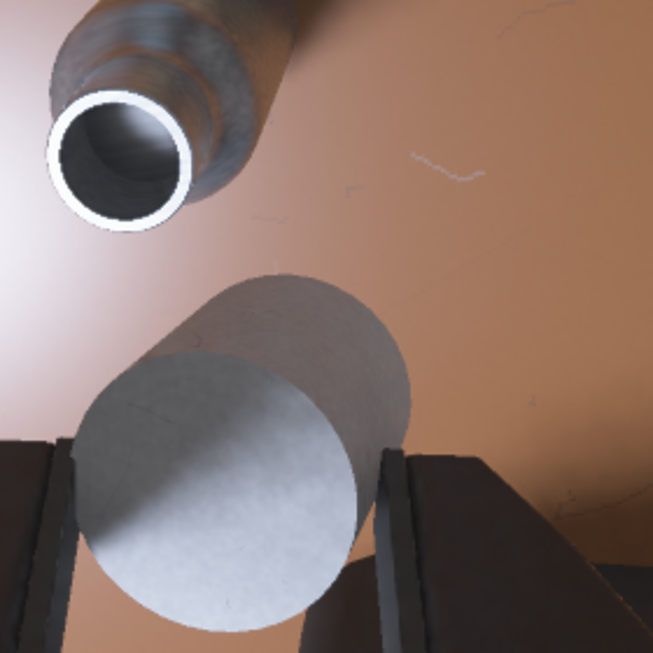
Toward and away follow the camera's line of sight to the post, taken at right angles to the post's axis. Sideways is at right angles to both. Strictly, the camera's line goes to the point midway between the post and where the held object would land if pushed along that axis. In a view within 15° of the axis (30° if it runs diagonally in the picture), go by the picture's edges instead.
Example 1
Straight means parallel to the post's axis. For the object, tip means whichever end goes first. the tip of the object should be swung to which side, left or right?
left

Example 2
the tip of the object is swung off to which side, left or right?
right

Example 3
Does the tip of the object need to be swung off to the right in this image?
No.

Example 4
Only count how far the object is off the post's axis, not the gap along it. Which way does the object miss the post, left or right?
right

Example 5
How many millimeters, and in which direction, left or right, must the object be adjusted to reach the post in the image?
24.7 mm, left

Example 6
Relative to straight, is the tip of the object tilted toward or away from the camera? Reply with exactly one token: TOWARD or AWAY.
AWAY

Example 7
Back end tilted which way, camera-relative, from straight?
Toward the camera.
